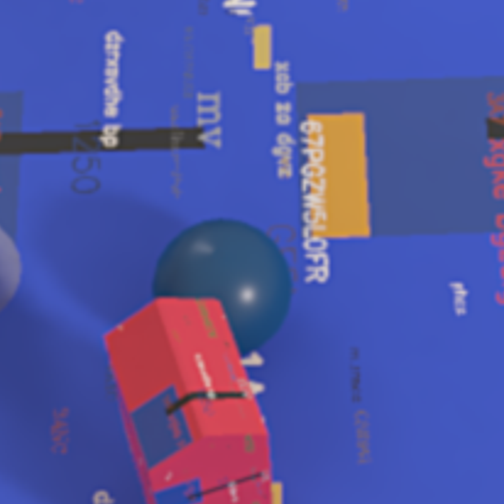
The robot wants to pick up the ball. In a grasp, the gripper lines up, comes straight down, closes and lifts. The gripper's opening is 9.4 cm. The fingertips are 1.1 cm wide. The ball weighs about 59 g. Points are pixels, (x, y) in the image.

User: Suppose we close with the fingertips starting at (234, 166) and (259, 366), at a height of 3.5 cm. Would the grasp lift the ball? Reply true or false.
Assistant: true
